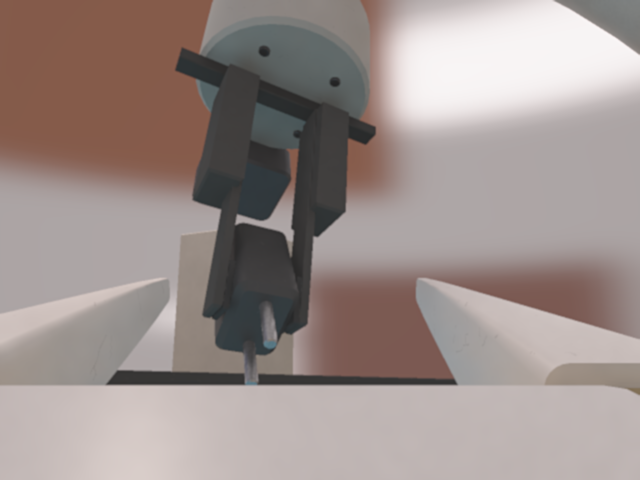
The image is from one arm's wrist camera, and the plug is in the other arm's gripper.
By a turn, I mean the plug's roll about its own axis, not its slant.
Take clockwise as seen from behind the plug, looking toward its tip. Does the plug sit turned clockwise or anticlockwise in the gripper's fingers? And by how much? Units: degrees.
clockwise, 2.6 deg

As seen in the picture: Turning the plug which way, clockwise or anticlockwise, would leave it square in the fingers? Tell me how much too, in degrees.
clockwise, 2.6 deg

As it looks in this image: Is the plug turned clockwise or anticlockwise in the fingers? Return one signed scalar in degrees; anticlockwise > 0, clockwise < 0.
2.6

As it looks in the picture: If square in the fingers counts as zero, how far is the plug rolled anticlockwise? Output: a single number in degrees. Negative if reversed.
2.6
